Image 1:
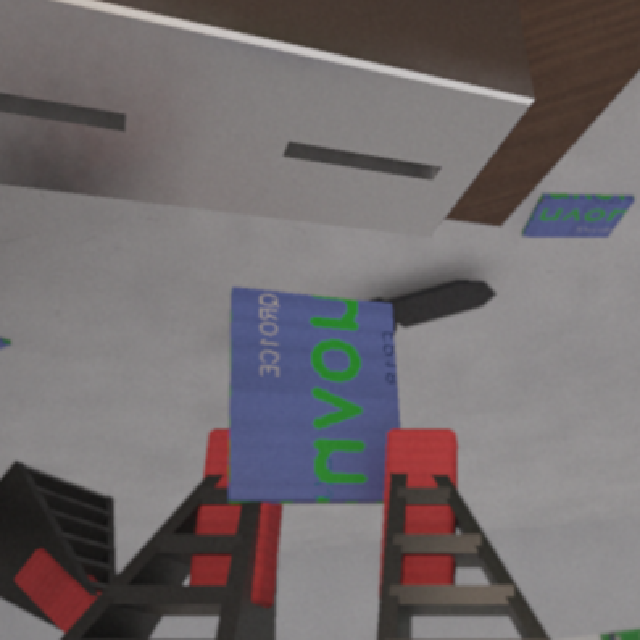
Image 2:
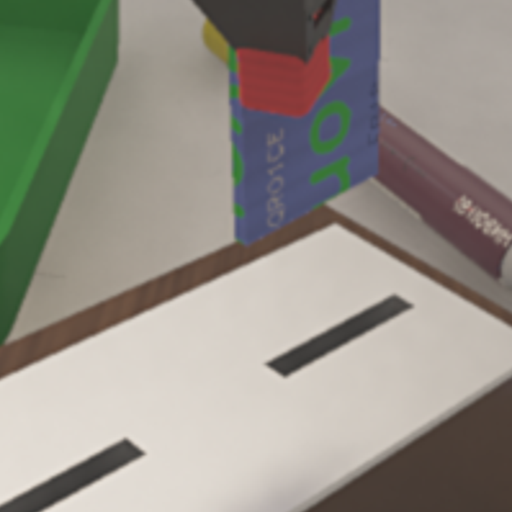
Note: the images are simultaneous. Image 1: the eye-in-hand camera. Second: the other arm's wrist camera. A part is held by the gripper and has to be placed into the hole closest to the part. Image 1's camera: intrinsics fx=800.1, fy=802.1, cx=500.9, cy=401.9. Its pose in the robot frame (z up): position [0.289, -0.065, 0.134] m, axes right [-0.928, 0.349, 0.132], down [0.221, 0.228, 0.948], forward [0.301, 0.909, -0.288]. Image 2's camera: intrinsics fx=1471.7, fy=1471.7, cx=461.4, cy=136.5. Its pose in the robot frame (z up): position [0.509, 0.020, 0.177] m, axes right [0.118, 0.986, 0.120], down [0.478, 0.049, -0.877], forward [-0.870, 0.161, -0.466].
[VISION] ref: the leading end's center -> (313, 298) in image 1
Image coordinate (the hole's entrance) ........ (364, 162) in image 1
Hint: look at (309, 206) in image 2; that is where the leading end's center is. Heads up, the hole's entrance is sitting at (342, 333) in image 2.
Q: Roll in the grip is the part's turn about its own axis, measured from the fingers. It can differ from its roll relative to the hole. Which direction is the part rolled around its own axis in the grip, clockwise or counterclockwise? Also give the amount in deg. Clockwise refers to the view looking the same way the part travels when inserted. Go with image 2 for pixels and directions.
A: Clockwise, 24 degrees
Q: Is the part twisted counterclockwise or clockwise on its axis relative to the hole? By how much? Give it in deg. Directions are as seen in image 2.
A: Counterclockwise, 2 degrees
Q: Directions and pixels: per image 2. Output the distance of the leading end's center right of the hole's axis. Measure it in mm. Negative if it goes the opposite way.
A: -5.9
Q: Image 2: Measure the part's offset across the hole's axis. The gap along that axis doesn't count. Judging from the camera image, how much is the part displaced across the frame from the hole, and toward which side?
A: 5.9 mm toward the left
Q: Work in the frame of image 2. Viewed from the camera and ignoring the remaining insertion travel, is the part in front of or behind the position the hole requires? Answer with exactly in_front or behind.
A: in_front
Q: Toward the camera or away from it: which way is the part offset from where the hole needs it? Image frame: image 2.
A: Toward
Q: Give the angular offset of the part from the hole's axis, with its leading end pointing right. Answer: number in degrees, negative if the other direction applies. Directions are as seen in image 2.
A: 4
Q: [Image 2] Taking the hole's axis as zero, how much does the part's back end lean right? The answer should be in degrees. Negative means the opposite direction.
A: -4
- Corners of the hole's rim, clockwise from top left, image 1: (288, 141), (442, 167), (432, 180), (282, 156)
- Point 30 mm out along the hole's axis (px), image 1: (380, 329)
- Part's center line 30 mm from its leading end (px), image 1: (319, 488)
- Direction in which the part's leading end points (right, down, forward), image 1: [-0.11, -0.93, 0.36]
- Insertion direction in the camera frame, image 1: [-0.13, -0.95, 0.29]
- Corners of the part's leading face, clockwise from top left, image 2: (234, 240), (366, 169), (378, 175), (246, 247)
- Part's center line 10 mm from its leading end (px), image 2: (308, 137)
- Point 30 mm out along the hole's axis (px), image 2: (361, 147)
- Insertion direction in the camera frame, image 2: [-0.12, 0.88, 0.47]
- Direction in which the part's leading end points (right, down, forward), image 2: [-0.04, 0.88, 0.47]
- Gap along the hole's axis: 25.1 mm
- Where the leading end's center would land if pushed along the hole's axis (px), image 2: (296, 365)
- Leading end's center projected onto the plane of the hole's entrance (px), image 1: (303, 155)
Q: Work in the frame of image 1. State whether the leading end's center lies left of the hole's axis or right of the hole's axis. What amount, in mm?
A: Left, 9.7 mm
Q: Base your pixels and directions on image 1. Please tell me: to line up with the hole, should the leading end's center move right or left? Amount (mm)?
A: Right, 9.7 mm
